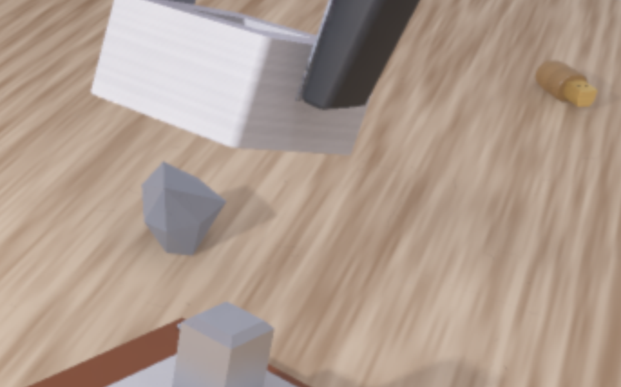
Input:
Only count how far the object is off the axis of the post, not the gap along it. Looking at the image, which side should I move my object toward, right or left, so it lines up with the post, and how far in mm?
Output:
Right, 8.6 mm
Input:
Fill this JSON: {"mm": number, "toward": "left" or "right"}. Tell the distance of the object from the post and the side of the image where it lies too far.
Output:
{"mm": 8.6, "toward": "left"}
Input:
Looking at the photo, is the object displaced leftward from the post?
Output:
Yes
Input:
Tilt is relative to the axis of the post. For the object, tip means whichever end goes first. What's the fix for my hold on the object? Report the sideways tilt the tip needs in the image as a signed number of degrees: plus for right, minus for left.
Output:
8°
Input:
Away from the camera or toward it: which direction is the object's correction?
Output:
Away from the camera.
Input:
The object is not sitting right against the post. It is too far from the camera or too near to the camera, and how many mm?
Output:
Too near to the camera, by 8.6 mm.
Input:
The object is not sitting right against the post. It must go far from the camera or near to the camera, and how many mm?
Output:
Far from the camera, by 8.6 mm.
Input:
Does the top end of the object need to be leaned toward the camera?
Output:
Yes
